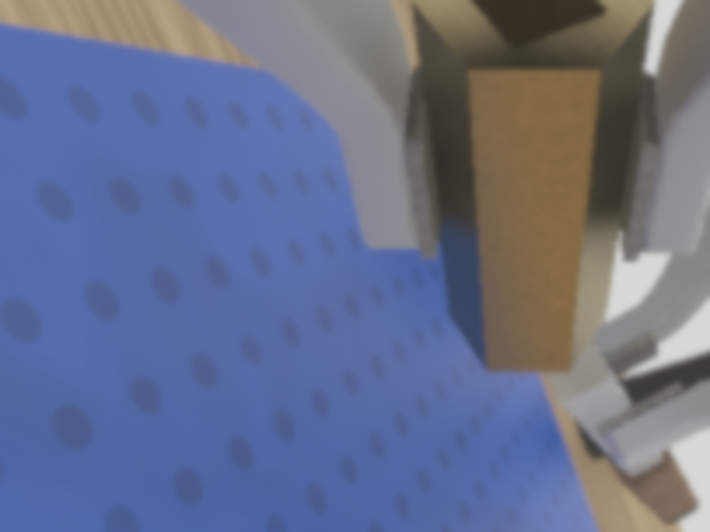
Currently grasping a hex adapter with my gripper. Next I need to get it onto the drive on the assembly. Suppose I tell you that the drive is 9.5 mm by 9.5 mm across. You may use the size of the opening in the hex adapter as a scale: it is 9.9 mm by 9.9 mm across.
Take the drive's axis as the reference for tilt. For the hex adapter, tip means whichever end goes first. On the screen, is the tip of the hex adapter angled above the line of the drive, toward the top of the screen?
No
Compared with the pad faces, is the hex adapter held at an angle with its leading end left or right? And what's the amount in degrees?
0 deg
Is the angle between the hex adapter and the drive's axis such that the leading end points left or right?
Left
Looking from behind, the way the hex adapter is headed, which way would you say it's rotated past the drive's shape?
Counterclockwise.
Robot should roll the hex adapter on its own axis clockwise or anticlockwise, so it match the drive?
clockwise
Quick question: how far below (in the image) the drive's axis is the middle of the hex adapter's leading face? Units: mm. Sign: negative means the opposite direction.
-0.7
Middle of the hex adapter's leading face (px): (527, 316)
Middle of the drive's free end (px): (573, 366)
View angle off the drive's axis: 19 deg
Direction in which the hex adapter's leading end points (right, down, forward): [-0.02, 0.51, 0.86]
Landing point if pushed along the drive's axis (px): (564, 363)
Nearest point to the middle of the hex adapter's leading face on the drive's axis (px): (538, 320)
